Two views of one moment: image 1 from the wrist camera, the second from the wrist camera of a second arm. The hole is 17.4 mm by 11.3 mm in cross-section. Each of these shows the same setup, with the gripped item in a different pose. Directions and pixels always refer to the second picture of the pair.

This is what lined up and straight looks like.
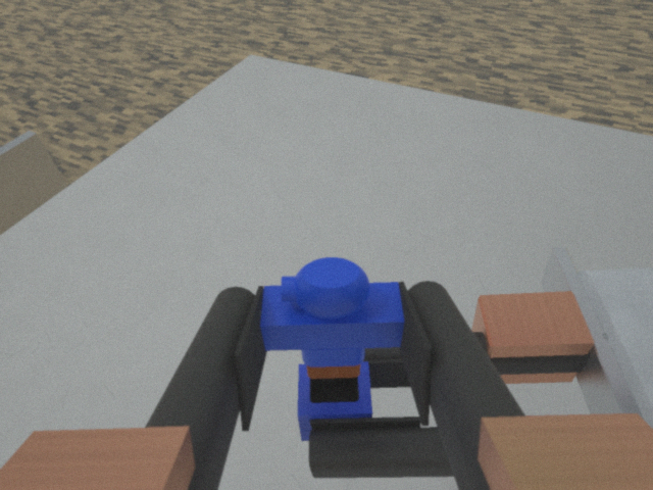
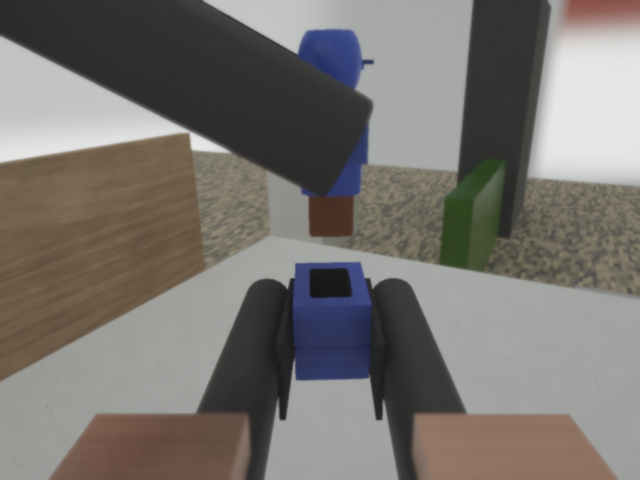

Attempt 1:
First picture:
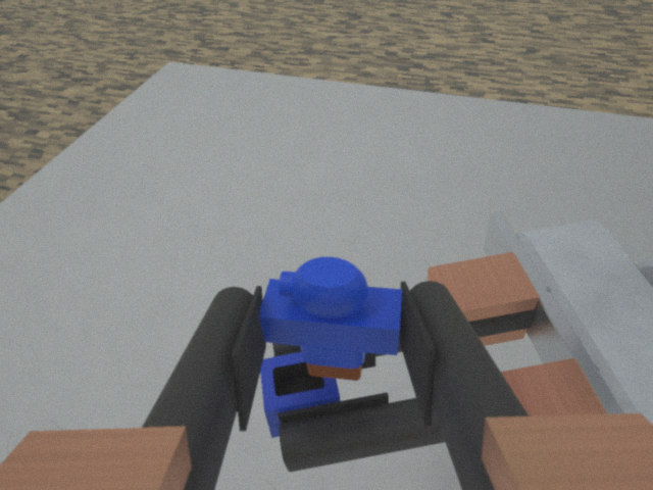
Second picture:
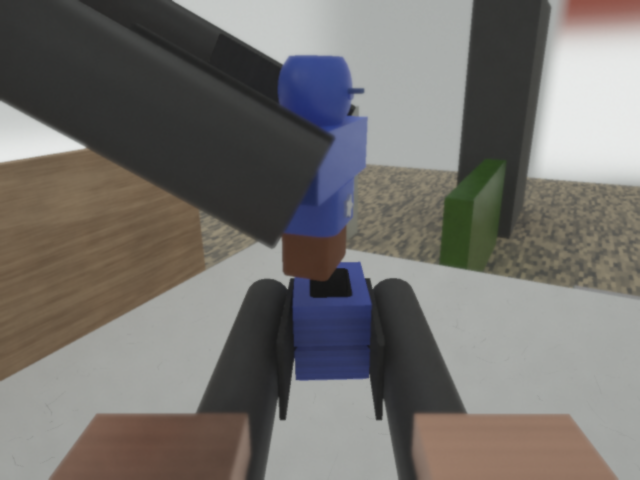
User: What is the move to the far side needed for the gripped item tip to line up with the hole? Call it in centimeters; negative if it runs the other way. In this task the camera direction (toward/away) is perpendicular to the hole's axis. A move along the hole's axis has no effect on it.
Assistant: 1.3
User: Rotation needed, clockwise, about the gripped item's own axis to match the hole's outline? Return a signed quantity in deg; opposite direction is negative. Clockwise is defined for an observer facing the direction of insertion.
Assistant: -20
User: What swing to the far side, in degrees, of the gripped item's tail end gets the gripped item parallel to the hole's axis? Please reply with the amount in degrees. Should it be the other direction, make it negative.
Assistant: -2
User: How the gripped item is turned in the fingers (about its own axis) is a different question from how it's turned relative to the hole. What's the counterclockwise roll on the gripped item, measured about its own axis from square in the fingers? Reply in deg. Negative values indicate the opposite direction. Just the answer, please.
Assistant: -10

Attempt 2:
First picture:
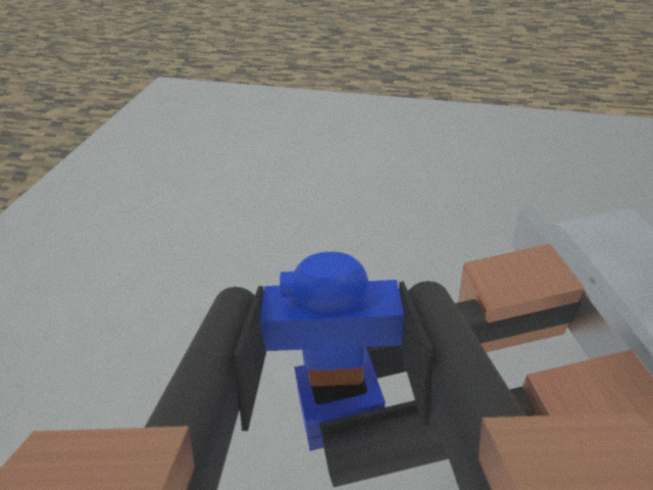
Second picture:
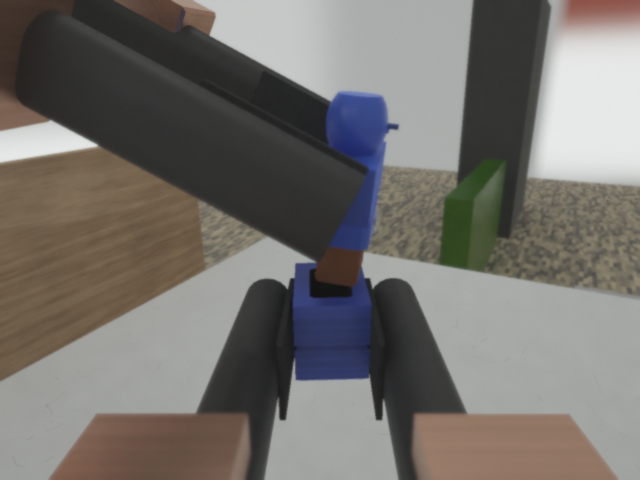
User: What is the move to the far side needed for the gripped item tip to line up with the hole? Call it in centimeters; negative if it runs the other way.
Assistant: 0.0
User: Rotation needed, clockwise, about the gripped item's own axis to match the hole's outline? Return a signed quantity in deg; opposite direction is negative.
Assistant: -12
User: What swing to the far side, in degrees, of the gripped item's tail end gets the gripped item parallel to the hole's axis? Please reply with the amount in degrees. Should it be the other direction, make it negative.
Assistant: 0
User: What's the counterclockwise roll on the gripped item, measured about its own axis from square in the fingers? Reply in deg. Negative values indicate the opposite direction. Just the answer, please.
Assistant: 0

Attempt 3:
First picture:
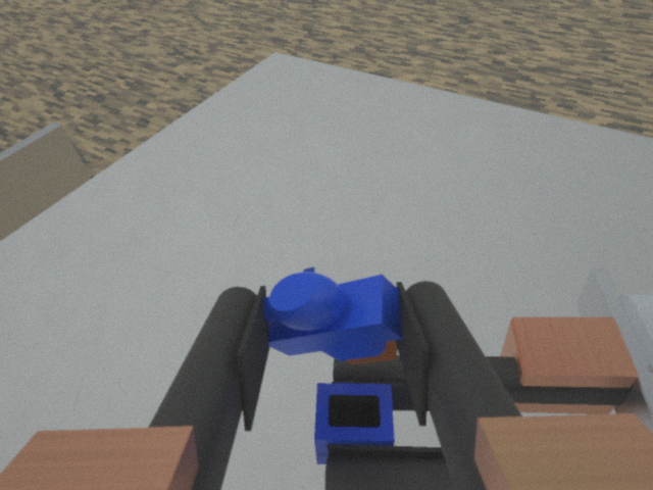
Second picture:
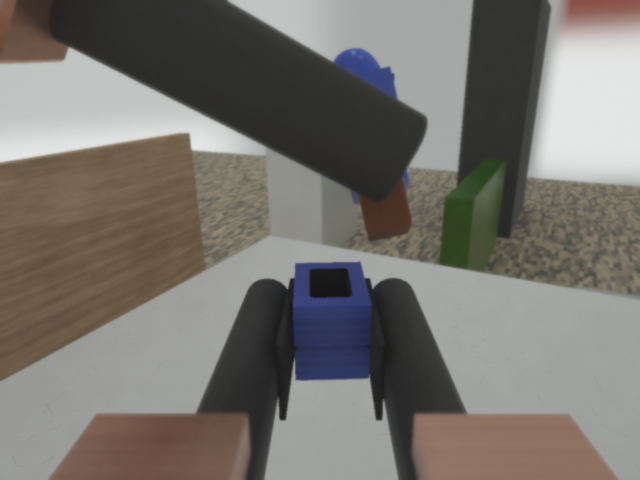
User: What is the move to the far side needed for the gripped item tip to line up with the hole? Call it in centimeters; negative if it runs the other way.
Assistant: 0.5
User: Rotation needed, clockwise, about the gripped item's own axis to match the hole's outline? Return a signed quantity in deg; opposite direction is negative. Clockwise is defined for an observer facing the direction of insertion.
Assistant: -6
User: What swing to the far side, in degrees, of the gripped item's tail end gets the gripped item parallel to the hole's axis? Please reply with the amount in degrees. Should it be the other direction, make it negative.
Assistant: -30
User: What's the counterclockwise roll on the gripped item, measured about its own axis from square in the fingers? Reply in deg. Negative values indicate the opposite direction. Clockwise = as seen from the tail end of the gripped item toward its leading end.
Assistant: -6

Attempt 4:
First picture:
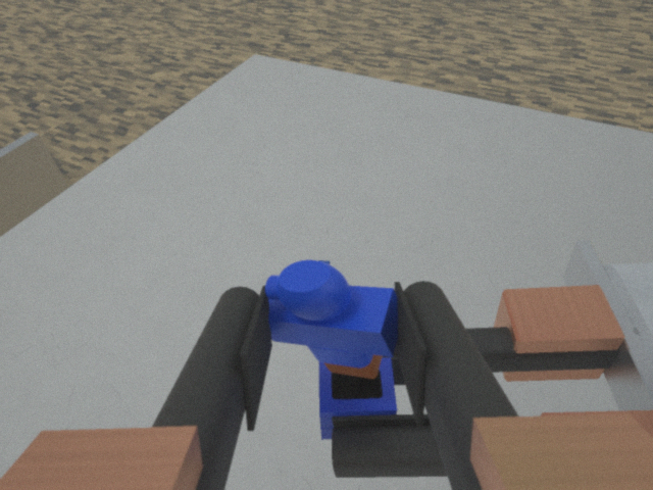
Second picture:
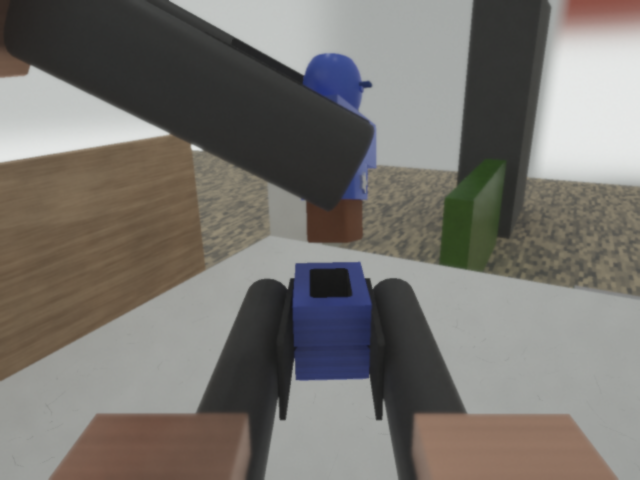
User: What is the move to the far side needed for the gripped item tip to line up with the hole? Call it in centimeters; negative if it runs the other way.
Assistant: 0.0
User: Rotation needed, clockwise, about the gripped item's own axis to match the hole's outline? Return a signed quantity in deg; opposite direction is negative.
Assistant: -20
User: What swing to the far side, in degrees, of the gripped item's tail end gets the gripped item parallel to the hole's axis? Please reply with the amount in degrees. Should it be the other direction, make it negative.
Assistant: -19
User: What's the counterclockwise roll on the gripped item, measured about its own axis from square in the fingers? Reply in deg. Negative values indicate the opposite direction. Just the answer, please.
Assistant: -20

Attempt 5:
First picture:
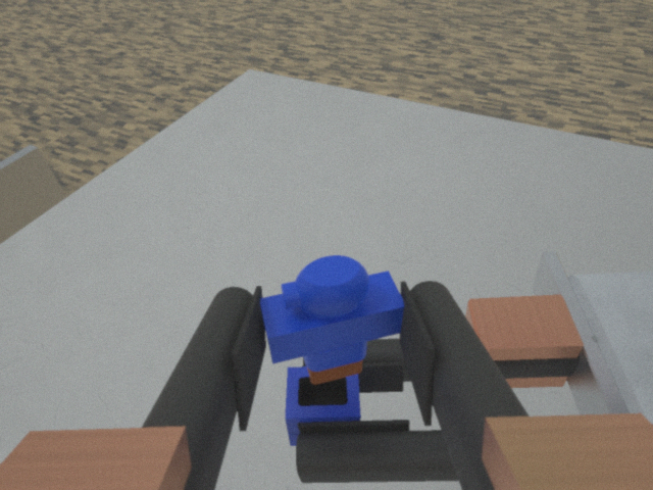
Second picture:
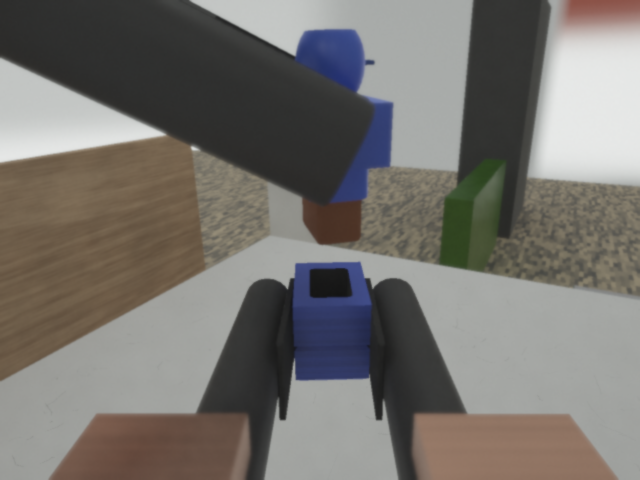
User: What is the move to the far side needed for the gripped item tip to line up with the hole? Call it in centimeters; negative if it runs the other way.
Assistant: 0.4
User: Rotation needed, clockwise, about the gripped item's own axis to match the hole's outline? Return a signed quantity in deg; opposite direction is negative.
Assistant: 14
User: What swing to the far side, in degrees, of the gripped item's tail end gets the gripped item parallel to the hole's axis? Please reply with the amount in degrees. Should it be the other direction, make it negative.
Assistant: 0
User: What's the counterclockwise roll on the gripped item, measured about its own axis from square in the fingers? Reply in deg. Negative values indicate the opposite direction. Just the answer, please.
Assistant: 14
